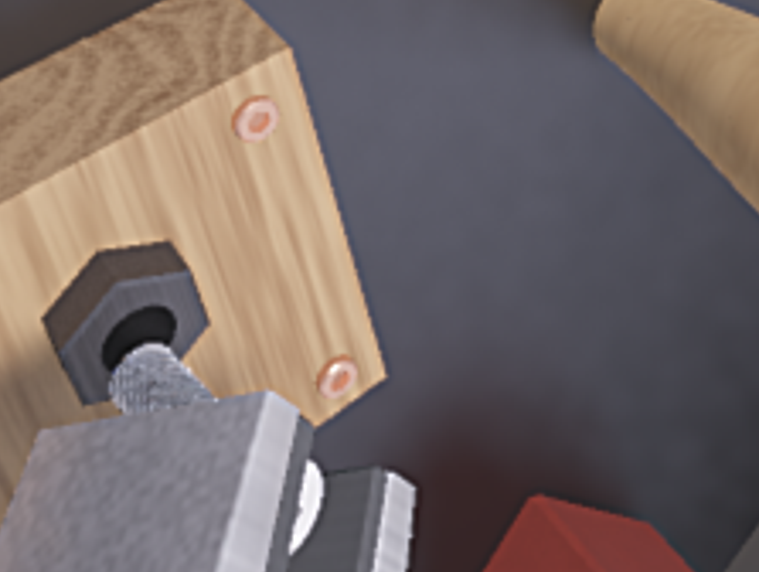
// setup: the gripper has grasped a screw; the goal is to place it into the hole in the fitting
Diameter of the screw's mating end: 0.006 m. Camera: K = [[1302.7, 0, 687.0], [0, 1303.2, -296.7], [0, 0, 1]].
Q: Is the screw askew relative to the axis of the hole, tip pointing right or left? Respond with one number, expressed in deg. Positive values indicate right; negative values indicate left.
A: -6
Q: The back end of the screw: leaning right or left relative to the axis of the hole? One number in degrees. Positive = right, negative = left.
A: 6
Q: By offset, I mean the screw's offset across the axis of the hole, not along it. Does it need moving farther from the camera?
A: Yes.
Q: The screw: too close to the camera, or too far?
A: Too close
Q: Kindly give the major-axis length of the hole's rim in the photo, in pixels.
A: 87 px
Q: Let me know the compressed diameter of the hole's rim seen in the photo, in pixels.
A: 54 px
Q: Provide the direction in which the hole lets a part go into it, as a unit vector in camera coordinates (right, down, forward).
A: [-0.66, -0.25, 0.71]
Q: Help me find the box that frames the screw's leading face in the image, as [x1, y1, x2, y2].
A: [109, 343, 171, 406]
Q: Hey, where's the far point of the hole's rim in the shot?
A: [153, 363]
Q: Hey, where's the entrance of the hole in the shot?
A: [139, 339]
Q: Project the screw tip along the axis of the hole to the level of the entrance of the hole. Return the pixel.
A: [123, 344]
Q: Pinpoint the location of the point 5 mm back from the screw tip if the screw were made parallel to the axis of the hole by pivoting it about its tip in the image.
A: [161, 408]
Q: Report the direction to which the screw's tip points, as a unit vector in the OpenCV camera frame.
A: [-0.72, -0.13, 0.68]
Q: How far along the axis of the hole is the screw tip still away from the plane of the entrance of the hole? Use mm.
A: 4.7 mm
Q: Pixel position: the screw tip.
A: [140, 374]
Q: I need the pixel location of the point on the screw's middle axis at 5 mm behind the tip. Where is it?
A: [165, 401]
